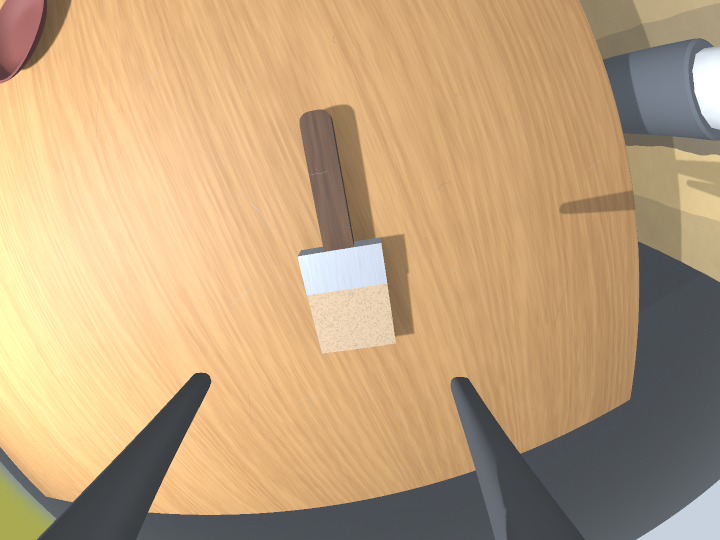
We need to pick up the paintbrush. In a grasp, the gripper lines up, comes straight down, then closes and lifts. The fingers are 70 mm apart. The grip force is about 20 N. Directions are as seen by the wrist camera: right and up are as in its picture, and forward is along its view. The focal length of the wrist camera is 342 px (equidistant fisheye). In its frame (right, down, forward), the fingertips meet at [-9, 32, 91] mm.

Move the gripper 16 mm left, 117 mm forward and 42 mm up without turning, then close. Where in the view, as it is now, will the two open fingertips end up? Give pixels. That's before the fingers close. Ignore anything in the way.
[264, 255] and [376, 254]

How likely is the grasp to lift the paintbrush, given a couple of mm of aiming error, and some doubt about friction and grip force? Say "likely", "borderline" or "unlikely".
unlikely

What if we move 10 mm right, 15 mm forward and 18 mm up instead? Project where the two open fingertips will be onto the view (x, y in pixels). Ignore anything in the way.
[253, 313] and [470, 312]

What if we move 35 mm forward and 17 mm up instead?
[244, 310] and [428, 311]

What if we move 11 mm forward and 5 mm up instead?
[223, 354] and [442, 356]

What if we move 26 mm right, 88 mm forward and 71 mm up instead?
[326, 197] and [454, 198]

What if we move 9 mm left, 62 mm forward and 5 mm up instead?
[246, 328] and [396, 330]

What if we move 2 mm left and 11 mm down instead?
[208, 412] and [440, 419]

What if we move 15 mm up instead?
[207, 331] and [453, 333]
